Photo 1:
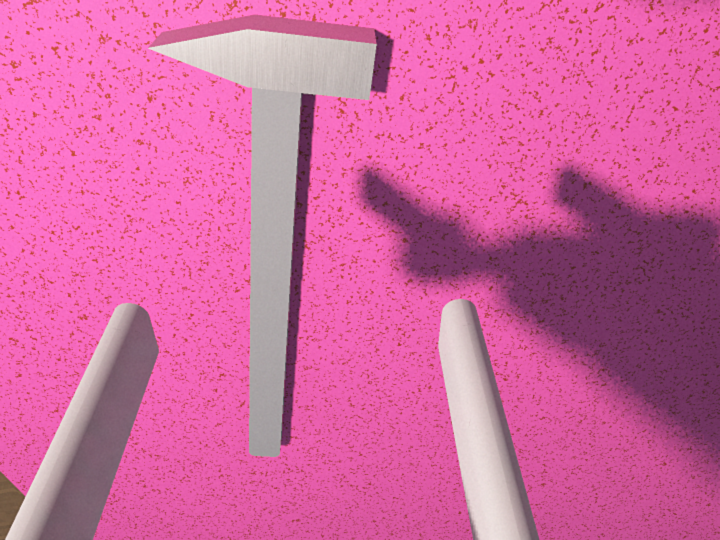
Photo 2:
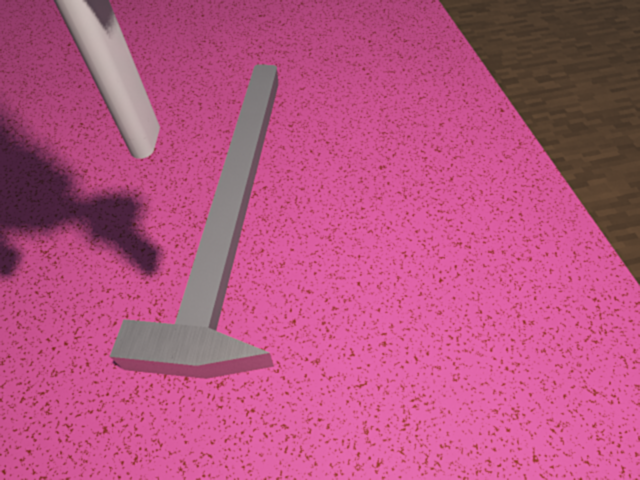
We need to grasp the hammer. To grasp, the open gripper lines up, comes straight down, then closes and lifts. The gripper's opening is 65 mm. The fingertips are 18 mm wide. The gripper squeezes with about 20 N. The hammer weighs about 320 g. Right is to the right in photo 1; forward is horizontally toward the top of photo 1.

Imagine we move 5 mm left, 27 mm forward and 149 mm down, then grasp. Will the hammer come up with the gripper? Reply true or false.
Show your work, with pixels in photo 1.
Open fingertips: [223, 28] and [385, 28]
Their height above the table: 7 mm
Way in: a finger hits the hammer at [210, 61].
Answer: false

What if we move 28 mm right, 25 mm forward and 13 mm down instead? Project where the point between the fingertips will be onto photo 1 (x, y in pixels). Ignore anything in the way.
[422, 206]

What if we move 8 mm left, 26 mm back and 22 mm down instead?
[279, 345]

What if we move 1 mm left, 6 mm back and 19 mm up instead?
[287, 411]

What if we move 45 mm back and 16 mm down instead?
[310, 405]
